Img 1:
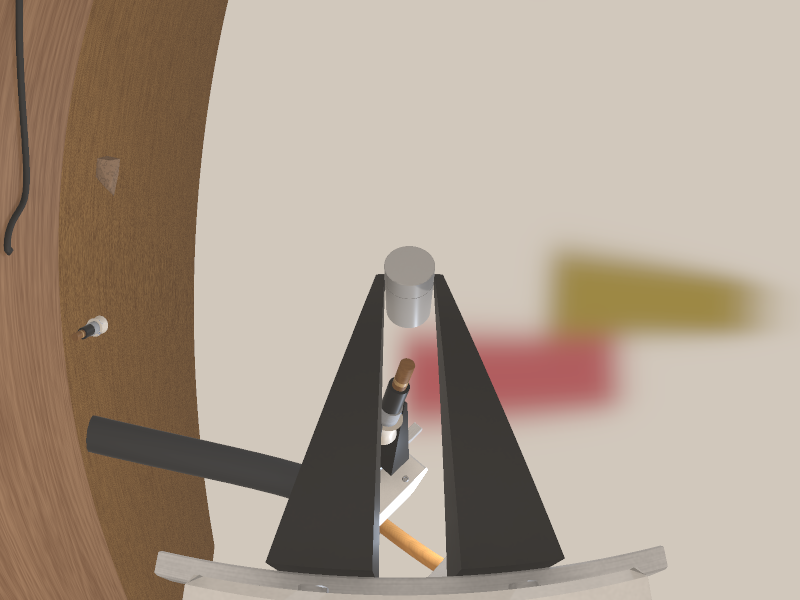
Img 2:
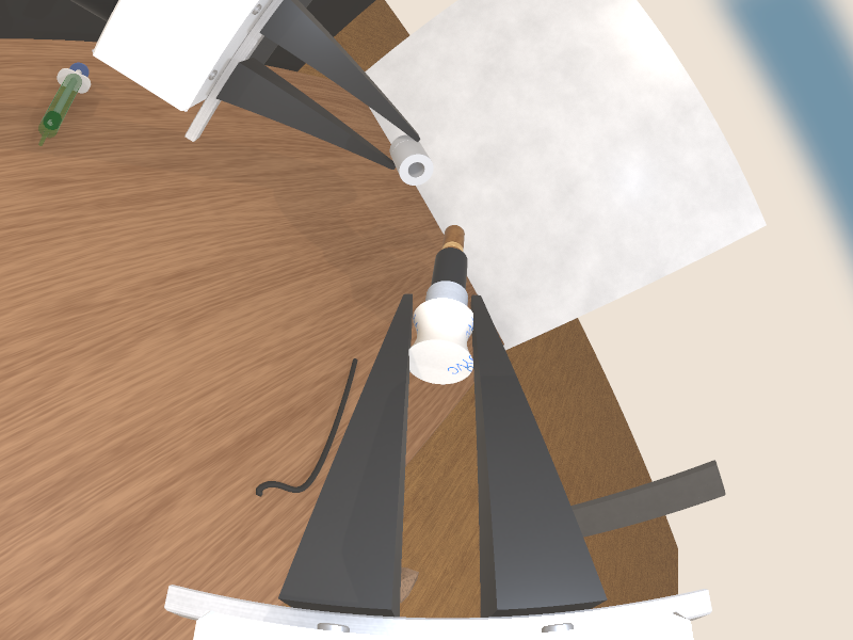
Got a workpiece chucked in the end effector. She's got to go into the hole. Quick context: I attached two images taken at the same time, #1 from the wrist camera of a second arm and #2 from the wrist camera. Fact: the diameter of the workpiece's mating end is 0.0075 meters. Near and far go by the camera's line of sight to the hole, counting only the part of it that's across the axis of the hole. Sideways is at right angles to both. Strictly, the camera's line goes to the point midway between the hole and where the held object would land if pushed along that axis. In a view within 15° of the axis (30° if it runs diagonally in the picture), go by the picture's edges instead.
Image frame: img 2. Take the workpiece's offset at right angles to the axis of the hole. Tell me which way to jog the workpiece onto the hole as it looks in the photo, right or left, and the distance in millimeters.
Left, 1.8 millimeters

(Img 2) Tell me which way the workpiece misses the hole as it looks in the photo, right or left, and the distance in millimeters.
Right, 1.8 millimeters

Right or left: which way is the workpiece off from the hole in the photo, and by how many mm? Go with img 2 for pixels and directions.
Right, 1.8 mm

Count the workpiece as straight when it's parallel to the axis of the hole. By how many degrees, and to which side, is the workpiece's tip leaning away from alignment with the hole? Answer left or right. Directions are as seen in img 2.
18 degrees, right

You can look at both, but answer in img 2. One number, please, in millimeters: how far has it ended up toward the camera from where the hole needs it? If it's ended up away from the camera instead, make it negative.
-2.5 mm
